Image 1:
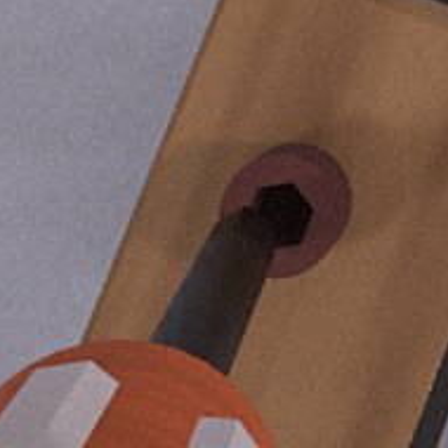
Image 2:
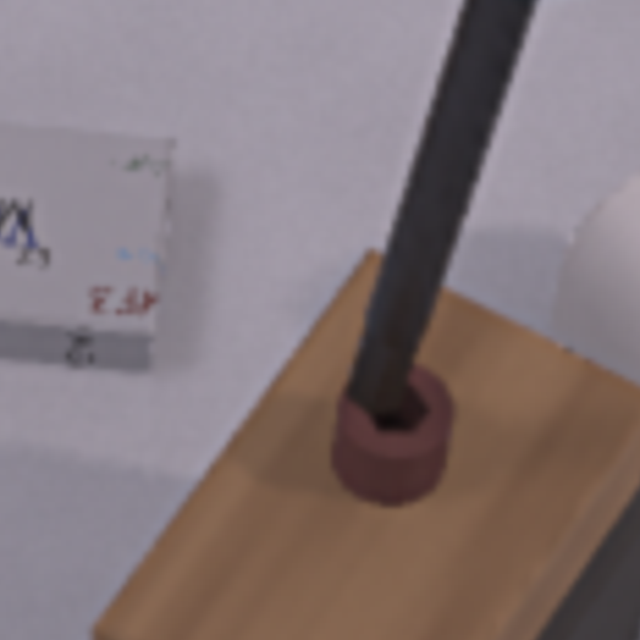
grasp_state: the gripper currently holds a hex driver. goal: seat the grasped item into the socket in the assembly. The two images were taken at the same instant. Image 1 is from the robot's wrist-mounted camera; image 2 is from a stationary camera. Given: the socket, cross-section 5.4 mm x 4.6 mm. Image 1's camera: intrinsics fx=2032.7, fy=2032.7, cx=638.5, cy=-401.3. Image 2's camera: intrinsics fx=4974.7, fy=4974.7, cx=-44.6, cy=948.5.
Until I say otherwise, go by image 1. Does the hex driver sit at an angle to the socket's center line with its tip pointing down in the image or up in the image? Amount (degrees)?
up, 2°

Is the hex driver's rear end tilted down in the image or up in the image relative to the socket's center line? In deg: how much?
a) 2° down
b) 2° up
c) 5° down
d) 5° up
a

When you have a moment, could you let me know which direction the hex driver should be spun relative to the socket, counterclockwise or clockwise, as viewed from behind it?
Clockwise

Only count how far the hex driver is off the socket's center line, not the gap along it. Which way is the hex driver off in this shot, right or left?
It's off to the left.

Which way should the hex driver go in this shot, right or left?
It should go right.

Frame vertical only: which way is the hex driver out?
Toward the bottom

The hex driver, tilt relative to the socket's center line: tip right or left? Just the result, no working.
left
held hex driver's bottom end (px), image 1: (245, 239)
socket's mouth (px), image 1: (279, 216)
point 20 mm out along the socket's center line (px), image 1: (225, 265)
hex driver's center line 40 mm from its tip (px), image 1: (175, 386)
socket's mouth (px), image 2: (396, 408)
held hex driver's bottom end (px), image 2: (373, 391)
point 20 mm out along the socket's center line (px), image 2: (419, 255)
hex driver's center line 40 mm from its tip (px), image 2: (472, 87)
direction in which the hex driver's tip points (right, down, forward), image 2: [-0.10, 0.43, 0.90]
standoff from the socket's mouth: 3.4 mm
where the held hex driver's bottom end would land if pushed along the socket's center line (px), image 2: (370, 416)
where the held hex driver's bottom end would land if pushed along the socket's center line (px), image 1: (253, 231)
